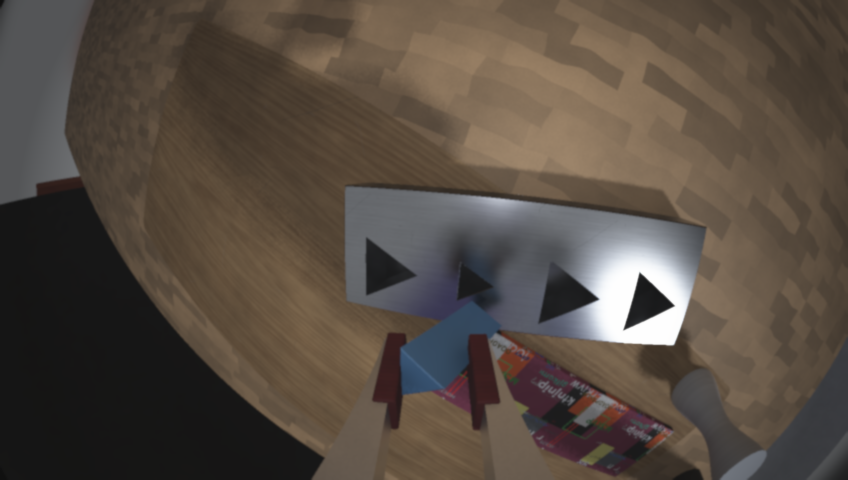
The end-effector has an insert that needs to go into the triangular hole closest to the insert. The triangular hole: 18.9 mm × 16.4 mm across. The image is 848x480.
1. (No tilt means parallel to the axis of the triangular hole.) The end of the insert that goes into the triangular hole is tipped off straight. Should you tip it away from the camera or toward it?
toward

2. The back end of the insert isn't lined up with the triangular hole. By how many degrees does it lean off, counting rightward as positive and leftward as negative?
-15°

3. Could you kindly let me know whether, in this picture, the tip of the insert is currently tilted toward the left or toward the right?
The tip is tilted toward the right.

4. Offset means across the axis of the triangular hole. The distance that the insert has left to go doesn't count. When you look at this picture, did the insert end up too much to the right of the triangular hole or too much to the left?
right

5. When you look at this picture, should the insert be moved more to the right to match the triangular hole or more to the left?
left

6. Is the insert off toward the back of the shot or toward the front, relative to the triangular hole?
Toward the back

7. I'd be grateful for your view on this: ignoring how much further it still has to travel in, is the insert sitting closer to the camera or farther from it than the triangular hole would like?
farther
